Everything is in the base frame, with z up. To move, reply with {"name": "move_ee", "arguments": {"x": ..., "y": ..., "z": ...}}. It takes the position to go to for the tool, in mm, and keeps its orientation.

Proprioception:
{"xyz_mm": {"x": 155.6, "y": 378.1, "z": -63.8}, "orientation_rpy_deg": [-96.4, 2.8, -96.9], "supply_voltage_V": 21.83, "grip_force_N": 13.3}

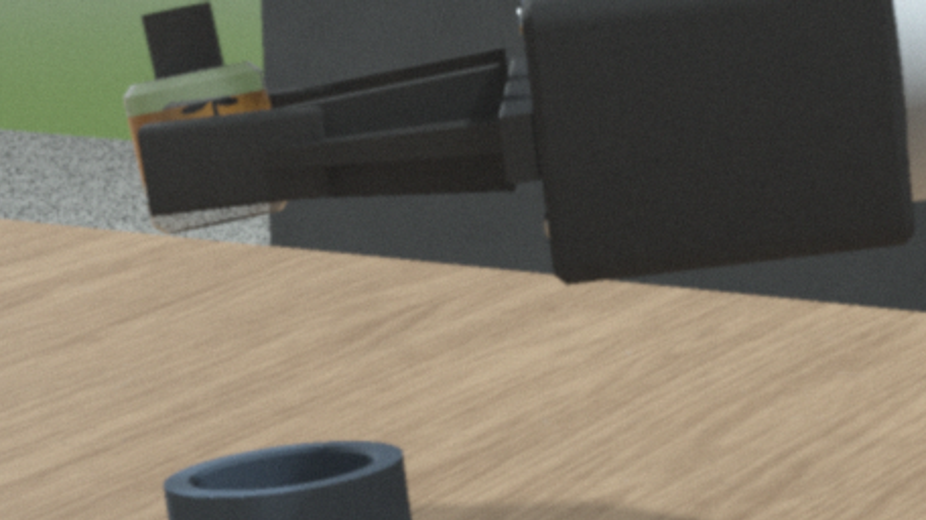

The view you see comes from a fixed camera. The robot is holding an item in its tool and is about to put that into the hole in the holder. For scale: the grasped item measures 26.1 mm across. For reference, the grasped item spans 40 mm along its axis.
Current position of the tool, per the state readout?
{"x": 155.6, "y": 378.1, "z": -63.8}
